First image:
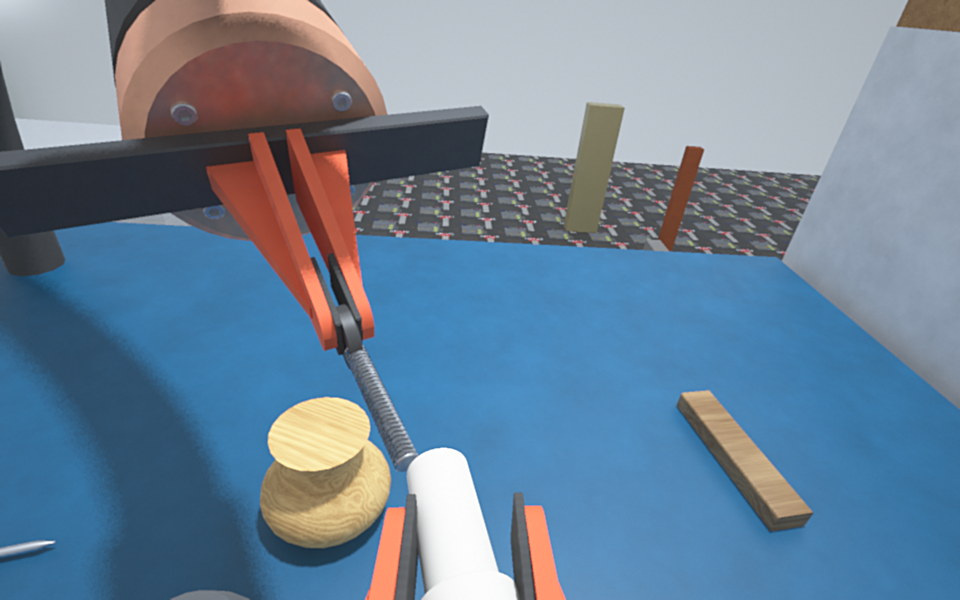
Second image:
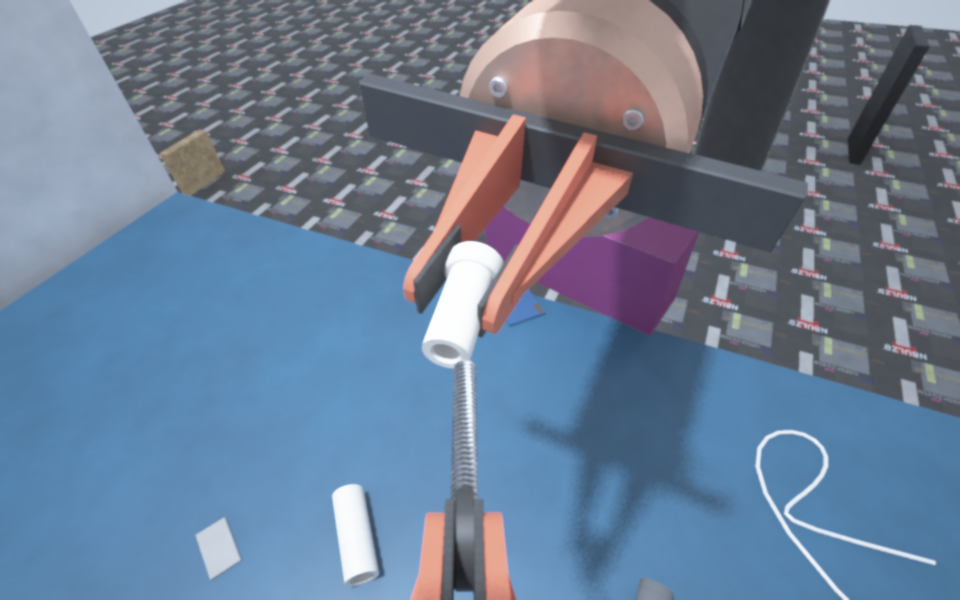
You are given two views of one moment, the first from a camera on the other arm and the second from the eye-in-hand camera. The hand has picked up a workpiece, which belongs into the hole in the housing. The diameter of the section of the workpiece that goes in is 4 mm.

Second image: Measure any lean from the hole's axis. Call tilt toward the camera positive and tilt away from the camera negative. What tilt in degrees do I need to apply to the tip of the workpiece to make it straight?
+12°
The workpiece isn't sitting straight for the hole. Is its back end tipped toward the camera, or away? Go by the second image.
Toward
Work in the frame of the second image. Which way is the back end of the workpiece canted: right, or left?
It's canted right.
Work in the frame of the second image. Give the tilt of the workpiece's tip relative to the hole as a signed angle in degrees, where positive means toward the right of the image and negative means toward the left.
-12°
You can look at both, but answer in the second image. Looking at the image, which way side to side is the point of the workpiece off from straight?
Left
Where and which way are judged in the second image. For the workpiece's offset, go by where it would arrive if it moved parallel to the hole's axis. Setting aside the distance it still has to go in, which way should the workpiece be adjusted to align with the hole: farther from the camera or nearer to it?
Farther
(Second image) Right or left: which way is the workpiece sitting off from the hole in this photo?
right
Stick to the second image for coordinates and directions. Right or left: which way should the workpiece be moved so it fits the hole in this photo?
left
